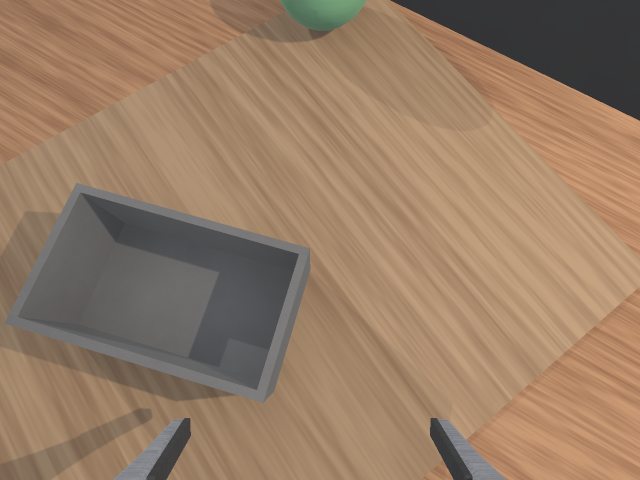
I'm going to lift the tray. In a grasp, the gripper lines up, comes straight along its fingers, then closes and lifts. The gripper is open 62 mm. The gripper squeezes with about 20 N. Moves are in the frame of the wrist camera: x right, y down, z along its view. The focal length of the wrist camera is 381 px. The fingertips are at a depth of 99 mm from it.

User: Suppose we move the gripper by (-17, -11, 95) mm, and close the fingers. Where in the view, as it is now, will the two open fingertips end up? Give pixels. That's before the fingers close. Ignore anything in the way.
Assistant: (219, 314) and (342, 314)

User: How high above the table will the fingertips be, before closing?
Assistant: 20 mm

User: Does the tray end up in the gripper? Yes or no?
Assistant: Yes
